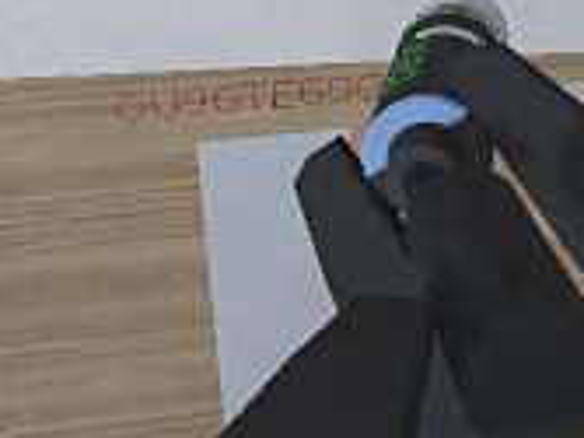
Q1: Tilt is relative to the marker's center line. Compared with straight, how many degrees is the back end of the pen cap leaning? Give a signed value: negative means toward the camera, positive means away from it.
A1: -8°
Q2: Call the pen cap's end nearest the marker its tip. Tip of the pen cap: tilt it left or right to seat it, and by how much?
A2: Right by 10°
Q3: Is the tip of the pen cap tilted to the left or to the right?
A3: The tip is tilted to the left.
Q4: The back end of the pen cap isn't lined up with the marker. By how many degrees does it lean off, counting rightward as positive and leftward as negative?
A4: +10°
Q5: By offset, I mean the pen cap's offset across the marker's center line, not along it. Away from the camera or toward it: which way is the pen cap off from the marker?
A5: away
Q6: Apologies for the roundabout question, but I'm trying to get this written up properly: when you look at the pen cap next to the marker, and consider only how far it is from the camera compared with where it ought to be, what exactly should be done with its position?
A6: Move it closer to the camera
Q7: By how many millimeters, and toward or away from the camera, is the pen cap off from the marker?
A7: 0.9 mm away from the camera.
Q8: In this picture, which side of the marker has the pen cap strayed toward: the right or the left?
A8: It has strayed toward the right.
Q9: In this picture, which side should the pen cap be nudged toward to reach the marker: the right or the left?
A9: It should be nudged toward the left.
